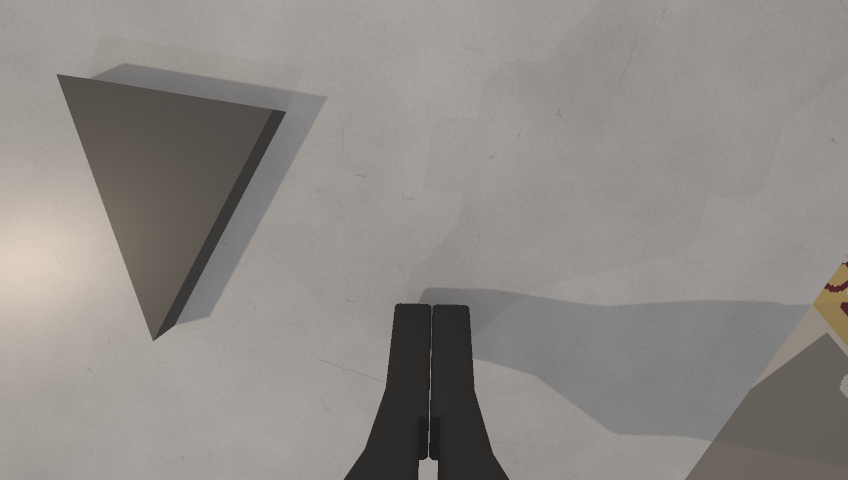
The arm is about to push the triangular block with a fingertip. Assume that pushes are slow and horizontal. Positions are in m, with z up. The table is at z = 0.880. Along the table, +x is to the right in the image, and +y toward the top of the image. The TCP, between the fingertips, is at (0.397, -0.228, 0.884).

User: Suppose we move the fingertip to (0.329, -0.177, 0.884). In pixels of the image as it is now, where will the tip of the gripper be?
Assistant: (186, 152)

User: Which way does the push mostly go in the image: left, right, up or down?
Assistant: left

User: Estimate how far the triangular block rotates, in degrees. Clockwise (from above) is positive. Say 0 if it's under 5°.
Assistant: -29
